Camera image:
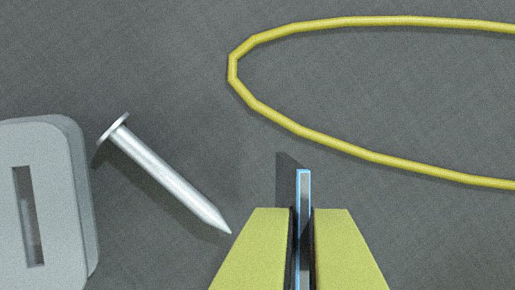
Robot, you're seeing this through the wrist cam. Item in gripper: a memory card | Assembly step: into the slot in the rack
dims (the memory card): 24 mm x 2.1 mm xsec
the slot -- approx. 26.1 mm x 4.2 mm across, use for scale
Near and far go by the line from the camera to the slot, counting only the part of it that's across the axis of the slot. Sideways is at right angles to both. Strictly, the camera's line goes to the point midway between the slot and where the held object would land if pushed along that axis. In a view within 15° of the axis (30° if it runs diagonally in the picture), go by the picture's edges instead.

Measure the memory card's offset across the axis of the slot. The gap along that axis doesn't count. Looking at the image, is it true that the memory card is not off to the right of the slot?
No

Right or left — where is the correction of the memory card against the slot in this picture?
Left

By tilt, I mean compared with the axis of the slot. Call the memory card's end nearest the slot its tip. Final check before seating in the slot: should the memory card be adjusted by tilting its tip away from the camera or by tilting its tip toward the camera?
It should be adjusted by tilting its tip 5° toward the camera.

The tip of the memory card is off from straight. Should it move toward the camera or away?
toward

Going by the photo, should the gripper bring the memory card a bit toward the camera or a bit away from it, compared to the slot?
A bit away from the camera, 32.6 mm.

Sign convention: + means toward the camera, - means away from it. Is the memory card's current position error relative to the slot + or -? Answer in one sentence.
The error is +.

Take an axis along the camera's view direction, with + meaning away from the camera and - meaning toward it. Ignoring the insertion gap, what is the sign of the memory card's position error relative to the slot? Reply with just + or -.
-

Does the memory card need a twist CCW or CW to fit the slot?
It needs a 7° twist CCW.
